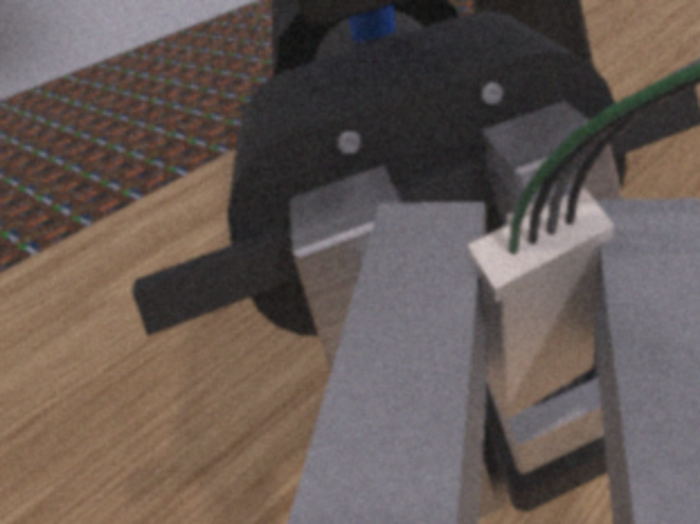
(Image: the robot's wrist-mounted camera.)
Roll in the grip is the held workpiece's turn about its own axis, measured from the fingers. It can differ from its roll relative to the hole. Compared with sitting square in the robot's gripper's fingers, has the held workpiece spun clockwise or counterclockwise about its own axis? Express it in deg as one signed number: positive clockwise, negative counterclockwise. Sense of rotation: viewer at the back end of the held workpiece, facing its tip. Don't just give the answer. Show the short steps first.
Across its tip, its midline runs from [496, 402] to [582, 350]
Square in the fingers, that would run from [490, 375] to [591, 375]
So it's rolled about 30° counterclockwise
=> -30
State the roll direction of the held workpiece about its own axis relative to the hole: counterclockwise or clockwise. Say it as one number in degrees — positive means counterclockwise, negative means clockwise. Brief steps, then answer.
Across its tip, its midline runs from [496, 402] to [582, 350]
Matched to the hole, that would run from [493, 395] to [586, 356]
So it's rolled about 8° counterclockwise
=> 8
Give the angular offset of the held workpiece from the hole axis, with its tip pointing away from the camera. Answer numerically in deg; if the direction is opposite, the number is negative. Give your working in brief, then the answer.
If it were straight, the held workpiece would be seen about 19° from end-on
It's seen about 26° from end-on
Its back end leans 26 - 19 = 7° away from the camera, so its tip points towards the camera
=> -7
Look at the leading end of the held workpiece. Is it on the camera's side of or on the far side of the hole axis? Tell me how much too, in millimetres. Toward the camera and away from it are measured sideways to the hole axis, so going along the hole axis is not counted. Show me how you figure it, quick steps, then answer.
Tip at [540, 375], hole at [568, 365]
Gap along the axis ≈ 8.0 mm
Pushed straight in, it lands at [541, 401]
Its miss has a component of 36.6 px towards the camera
Scale that way ≈ 9.15 px/mm
Offset = 36.6 / 9.15 = 4.0 mm
=> camera's side, 4.0 mm
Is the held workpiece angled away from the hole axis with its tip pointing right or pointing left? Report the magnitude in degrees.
left, 1°
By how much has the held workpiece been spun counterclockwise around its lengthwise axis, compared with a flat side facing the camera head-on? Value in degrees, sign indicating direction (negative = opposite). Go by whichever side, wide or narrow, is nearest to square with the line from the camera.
32
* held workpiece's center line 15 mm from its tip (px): [541, 298]
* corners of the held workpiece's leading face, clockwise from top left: [486, 383], [571, 333], [594, 367], [506, 421]
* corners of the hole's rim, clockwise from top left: [515, 365], [602, 326], [621, 366], [531, 408]
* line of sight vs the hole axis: 20°
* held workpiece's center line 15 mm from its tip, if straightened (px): [539, 317]
